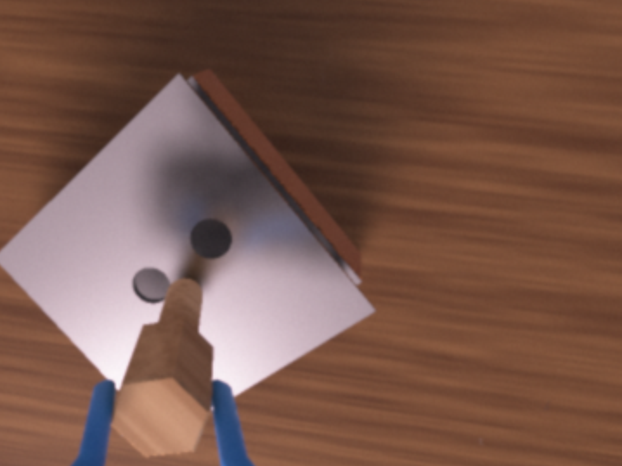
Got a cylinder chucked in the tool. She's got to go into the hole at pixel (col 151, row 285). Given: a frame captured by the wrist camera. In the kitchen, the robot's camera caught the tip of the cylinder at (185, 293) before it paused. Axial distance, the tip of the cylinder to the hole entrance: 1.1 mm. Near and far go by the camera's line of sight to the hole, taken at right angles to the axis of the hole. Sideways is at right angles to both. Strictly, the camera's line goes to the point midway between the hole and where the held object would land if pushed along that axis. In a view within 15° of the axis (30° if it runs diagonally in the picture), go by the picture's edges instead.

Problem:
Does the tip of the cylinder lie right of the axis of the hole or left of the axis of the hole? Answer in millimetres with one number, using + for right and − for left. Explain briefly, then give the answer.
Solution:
Leading end at (185, 293), hole at (151, 285)
Gap along the axis ≈ 1.1 mm
Pushed straight in, it lands at (186, 291)
Its miss has a component of 33.6 px right
Scale that way ≈ 3.72 px/mm
Offset = 33.6 / 3.72 = 9.0 mm
Final answer: 9.0
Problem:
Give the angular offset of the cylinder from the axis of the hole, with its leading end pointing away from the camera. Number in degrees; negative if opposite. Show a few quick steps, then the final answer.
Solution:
If it were straight, the cylinder would be seen about 26° from end-on
It's seen about 23° from end-on
Its rear end leans 26 - 23 = 3° toward the camera, so its leading end points away from the camera
Final answer: 3
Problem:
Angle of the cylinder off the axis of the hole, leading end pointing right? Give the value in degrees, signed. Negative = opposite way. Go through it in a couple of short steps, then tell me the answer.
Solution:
Leading end at (185, 293)
50 mm back along its center line: (159, 412)
If it were straight, that would be at (135, 415)
The difference has a component of 20.5 px right
At about 6.13 px/mm, that's 20.5 / 6.13 = 3.3 mm
Its rear end leans asin(3.3 / 50) = 4° that way, so its leading end points left
Final answer: -4
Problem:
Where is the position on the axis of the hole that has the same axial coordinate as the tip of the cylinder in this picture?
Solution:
(150, 287)
